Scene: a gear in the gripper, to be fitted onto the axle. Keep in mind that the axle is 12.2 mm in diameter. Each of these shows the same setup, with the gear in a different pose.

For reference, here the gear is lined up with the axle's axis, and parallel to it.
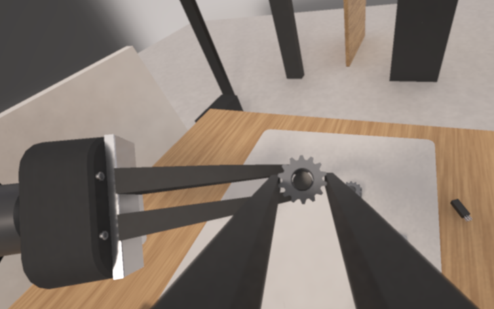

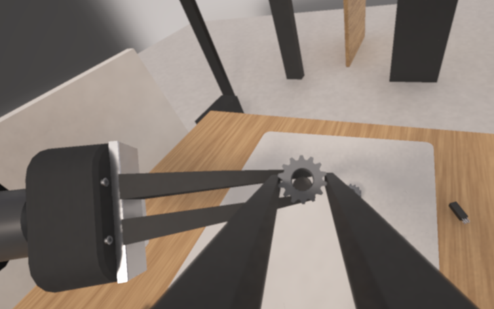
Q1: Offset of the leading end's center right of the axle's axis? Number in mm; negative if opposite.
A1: 0.1
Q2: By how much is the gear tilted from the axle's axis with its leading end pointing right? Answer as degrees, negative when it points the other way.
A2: 0
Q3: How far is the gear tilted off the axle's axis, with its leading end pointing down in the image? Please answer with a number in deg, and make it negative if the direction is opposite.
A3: 0
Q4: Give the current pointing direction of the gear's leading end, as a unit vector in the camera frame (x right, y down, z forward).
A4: [-0.01, 0.06, 1.00]
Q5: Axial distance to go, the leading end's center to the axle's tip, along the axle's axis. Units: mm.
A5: Hard to tell when looking along the axis: probably 0 to 6 mm. A look from the side would help.
